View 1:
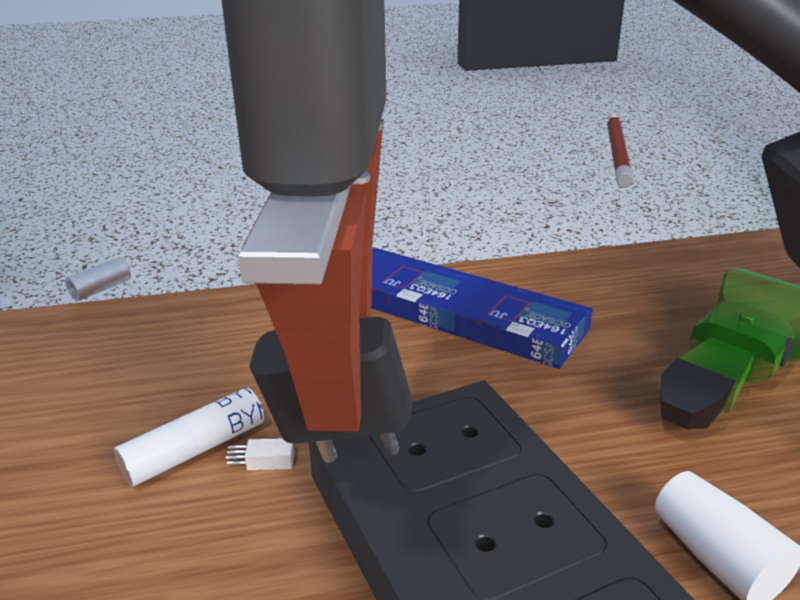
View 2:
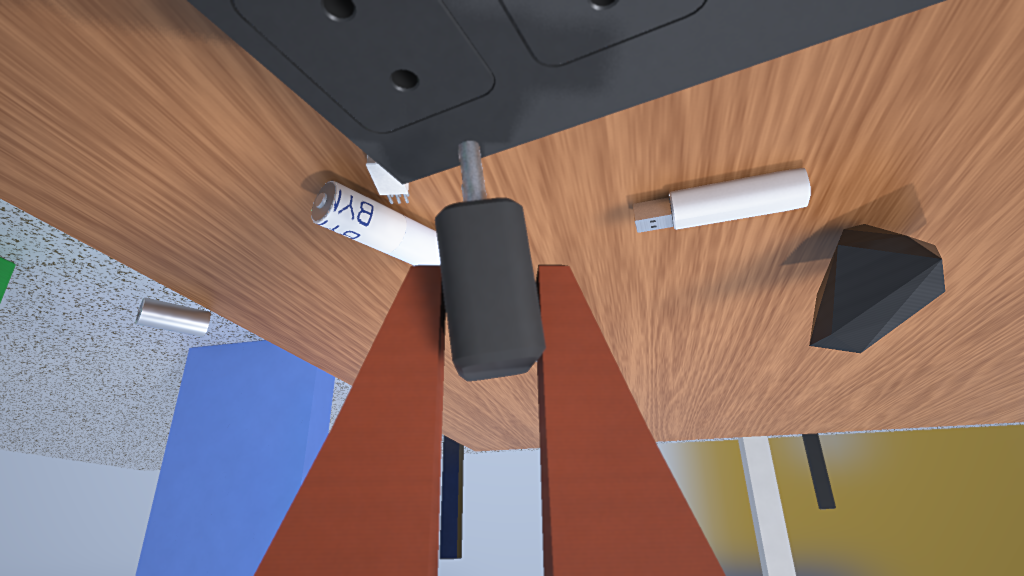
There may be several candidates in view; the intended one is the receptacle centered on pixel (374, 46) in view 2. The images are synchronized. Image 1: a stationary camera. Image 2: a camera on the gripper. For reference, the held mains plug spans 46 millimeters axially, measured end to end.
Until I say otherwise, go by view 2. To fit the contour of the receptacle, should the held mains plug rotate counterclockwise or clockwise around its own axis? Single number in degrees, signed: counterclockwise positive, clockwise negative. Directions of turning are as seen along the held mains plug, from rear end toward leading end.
29

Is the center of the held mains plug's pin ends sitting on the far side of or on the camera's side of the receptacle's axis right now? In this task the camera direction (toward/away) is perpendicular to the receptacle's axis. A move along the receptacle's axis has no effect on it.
far side

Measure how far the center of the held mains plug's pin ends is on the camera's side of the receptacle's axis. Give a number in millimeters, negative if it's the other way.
-22

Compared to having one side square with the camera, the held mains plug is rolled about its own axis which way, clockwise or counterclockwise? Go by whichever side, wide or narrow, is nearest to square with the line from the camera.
clockwise

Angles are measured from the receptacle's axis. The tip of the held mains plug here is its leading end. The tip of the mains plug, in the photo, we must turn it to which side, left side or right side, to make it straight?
right

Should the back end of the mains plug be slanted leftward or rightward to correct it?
It should be slanted leftward.

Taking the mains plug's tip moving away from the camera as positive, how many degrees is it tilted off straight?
-10°

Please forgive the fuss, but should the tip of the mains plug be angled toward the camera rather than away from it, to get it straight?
No
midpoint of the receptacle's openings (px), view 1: (443, 440)
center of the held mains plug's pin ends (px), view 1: (361, 454)
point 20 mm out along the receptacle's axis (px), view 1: (444, 390)
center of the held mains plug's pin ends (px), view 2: (469, 165)
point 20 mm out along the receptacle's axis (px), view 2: (364, 130)
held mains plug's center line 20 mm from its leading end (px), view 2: (481, 250)
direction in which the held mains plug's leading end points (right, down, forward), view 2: [-0.15, -0.96, 0.23]
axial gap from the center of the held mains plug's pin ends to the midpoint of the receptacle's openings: 8 mm
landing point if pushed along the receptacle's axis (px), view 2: (469, 134)
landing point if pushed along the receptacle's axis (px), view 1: (362, 475)

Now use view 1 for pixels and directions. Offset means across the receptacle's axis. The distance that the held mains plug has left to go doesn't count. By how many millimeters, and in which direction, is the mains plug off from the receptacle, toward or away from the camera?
16 mm toward the camera

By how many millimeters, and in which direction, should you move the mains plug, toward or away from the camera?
16 mm away from the camera

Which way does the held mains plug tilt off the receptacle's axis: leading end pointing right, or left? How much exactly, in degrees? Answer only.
11 degrees right
